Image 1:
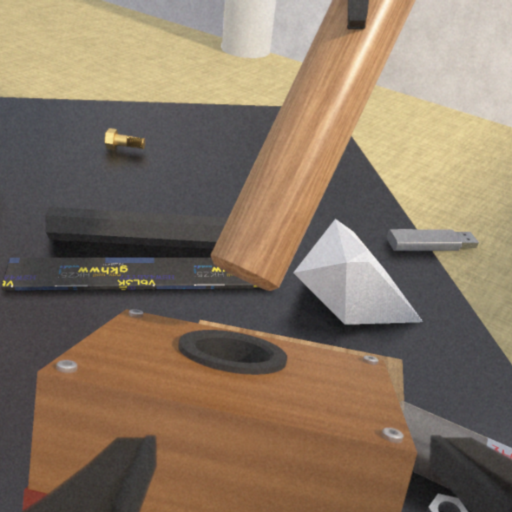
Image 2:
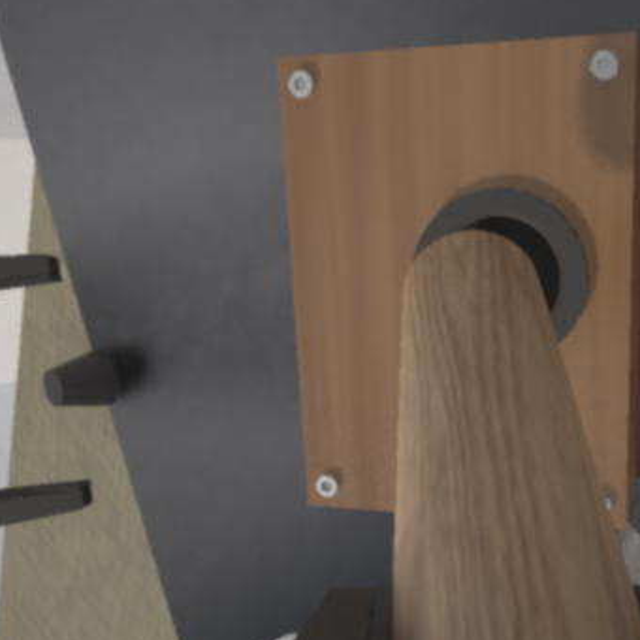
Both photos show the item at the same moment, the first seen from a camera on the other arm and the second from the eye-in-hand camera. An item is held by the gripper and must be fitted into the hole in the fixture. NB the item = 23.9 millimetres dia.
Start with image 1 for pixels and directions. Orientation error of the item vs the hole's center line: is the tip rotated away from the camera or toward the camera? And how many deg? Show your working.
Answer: If it were straight, the item would be seen about 79° from end-on
It's seen about 93° from end-on
Its back end leans 93 - 79 = 14° away from the camera, so its tip points toward the camera
So: Toward, 14°

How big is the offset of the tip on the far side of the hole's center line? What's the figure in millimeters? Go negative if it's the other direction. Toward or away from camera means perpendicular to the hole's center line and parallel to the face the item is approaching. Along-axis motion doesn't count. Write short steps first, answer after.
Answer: Image 1: tip at (241, 277), hole at (233, 347)
Image 2: tip at (470, 291), hole at (497, 279)
Let g be the gap along the axis, d the offset away from image 1's camera, and s the offset to the right in image 1
s ≈ -1.1 mm
In image 1 it looks 22.3 mm out along the axis: 0.95 g + 0.31 d = 22.3
In image 2 it looks 5.0 mm out along the axis: 0.24 g - 0.85 d + 0.47 s = 5.0
Solving: g = 23.4 mm, d = 0.1 mm
So: 0.1
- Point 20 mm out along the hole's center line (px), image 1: (243, 288)
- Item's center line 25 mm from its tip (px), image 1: (275, 206)
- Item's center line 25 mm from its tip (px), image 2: (479, 355)
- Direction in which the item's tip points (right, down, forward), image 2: [0.00, -0.48, 0.88]
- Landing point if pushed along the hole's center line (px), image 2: (497, 274)
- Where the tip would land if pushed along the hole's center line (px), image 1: (230, 346)

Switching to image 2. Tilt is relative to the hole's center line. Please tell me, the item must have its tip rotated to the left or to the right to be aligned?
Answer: To the right.

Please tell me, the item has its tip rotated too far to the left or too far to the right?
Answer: Too far to the left.
